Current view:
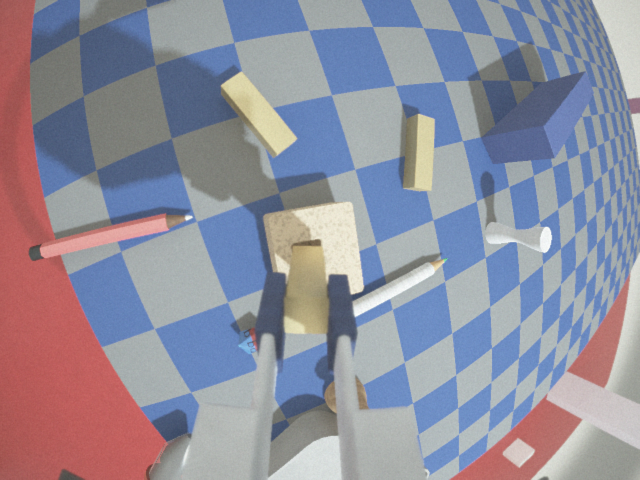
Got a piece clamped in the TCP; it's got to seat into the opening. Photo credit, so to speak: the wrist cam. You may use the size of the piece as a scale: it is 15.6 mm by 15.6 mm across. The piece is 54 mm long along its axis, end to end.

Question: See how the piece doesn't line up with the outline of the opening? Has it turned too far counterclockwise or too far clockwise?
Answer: clockwise
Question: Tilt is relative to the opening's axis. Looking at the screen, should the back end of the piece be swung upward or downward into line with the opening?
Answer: upward
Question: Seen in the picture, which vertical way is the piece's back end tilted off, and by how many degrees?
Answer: Down, 11°
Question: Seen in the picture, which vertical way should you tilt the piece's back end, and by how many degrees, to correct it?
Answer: Up, 11°
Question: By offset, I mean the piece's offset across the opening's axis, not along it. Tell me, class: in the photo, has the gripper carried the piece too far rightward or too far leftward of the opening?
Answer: It has carried it too far leftward.
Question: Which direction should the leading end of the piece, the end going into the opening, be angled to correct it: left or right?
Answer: left
